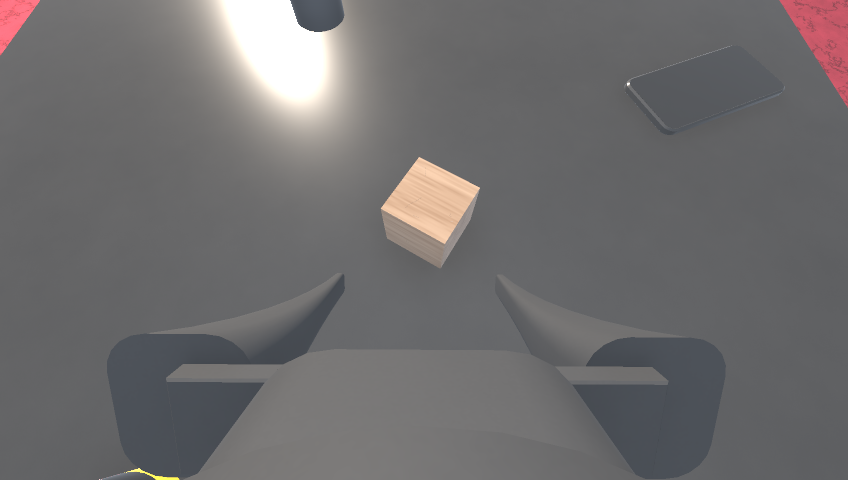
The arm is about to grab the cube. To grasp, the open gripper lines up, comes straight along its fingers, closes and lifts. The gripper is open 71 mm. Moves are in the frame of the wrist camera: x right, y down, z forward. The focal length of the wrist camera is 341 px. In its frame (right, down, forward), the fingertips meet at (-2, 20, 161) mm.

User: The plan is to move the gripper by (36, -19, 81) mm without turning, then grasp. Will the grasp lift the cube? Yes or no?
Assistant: No
